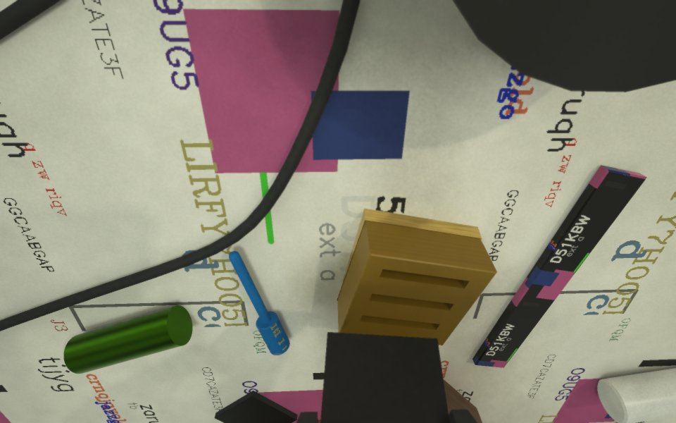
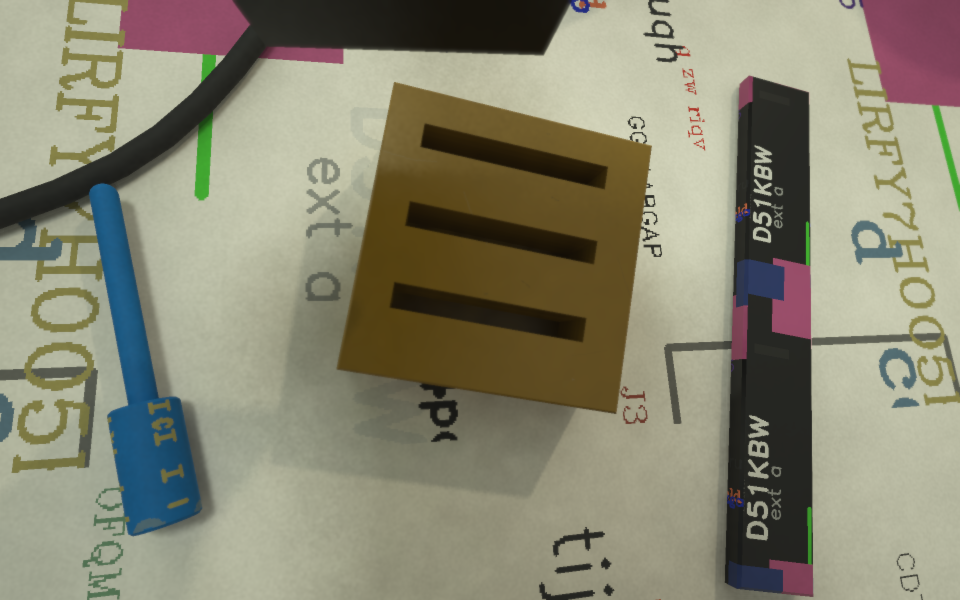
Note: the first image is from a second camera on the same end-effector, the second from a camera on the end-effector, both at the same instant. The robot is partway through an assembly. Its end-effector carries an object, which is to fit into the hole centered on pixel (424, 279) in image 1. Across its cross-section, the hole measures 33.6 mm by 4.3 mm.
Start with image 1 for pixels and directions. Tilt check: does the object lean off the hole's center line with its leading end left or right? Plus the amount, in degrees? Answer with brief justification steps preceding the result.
Leading end at (381, 337)
20 mm back along its center line: (384, 412)
If it were straight, that would be at (391, 408)
The difference has a component of 8.5 px left
At about 3.88 px/mm, that's 8.5 / 3.88 = 2.2 mm
Its back end leans asin(2.2 / 20) = 6° that way, so its leading end points right
=> Right, 6°

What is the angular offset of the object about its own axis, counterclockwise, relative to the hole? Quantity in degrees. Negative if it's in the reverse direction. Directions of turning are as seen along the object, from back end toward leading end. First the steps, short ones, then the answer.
Across its leading end, its midline runs from (327, 333) to (436, 340)
Matched to the hole, that would run from (328, 329) to (432, 344)
So it's rolled about 11° counterclockwise
=> 11

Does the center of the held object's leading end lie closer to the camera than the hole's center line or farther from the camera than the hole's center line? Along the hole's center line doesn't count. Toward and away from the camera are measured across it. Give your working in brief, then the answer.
Image 1: leading end at (381, 337), hole at (424, 279)
Image 2: leading end at (408, 37), hole at (517, 157)
Let g be the gap along the axis, d the offset away from image 1's camera, and s the offset to the right in image 1
s ≈ -17.7 mm
In image 1 it looks 13.6 mm out along the axis: 0.78 g + 0.62 d + 0.05 s = 13.6
In image 2 it looks 4.3 mm out along the axis: 0.43 g - 0.6 d + 0.68 s = 4.3
Solving: g = 25.6 mm, d = -8.9 mm
=> Closer

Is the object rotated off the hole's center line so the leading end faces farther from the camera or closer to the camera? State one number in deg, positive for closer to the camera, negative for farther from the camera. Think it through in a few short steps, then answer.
If it were straight, the object would be seen about 59° from end-on
It's seen about 66° from end-on
Its back end leans 66 - 59 = 7° farther from the camera, so its leading end points closer to the camera
=> 7

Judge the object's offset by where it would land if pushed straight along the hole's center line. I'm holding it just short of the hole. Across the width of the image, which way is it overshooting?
To the left.

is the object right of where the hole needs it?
no
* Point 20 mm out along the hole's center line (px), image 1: (438, 327)
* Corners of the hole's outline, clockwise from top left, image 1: (382, 269), (469, 281), (464, 288), (379, 277)
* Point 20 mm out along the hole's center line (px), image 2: (552, 102)
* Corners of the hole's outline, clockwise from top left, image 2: (424, 123), (608, 166), (604, 189), (420, 146)
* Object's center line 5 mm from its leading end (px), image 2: (406, 16)
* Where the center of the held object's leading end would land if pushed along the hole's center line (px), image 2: (404, 130)
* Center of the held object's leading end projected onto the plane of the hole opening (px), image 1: (372, 271)
